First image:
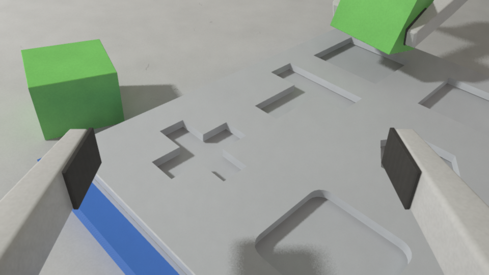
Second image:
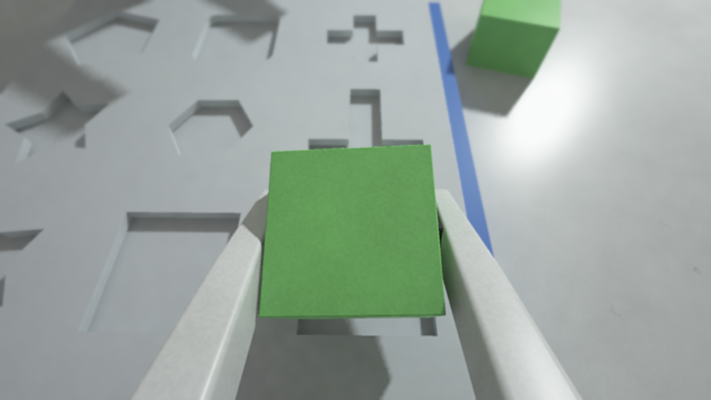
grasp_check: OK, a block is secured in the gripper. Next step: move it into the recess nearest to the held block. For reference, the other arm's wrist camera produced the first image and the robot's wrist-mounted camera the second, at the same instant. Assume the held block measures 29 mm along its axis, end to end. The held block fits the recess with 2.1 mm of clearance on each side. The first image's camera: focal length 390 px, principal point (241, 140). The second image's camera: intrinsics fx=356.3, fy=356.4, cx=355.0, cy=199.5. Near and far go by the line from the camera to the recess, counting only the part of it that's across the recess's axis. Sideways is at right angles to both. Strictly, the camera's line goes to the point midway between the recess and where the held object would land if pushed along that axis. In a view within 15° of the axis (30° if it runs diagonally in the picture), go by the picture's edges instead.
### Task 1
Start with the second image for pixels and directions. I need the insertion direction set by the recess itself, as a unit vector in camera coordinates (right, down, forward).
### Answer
[0.00, 0.54, 0.84]
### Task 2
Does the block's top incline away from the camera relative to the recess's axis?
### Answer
No
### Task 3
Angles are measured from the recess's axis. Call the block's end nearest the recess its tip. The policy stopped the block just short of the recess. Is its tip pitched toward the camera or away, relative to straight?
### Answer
Its tip is pitched away from the camera.
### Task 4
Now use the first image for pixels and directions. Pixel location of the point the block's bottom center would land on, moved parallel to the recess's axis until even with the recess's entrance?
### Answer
(366, 59)
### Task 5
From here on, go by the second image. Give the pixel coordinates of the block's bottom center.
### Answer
(359, 250)
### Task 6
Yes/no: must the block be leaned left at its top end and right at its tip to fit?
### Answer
no
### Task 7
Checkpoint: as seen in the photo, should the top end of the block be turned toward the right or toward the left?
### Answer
right
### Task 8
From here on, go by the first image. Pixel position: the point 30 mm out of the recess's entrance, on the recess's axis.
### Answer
(376, 8)
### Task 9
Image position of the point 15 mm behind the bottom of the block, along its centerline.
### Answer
(385, 12)
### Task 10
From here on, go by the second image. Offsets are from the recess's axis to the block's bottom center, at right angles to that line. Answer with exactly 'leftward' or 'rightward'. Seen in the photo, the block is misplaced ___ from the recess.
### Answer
leftward
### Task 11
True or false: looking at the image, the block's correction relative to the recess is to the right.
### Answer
True
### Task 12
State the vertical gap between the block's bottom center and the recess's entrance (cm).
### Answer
1.4
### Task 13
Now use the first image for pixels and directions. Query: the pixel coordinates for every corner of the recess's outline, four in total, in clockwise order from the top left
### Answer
(313, 55), (351, 37), (410, 61), (375, 84)
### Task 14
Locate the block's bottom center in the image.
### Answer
(372, 37)
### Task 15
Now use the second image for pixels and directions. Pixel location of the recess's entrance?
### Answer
(366, 268)
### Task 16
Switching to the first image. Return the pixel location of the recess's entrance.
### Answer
(362, 58)
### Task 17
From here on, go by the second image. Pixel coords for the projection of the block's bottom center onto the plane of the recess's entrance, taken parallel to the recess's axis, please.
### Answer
(358, 268)
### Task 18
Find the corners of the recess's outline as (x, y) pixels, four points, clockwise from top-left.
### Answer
(307, 212), (424, 213), (437, 336), (296, 334)
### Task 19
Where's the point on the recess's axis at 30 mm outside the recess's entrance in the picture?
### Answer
(369, 224)
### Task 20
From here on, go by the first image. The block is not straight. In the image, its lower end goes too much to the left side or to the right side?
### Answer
left
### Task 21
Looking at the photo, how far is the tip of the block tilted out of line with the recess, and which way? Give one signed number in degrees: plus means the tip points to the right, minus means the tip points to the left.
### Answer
-9°
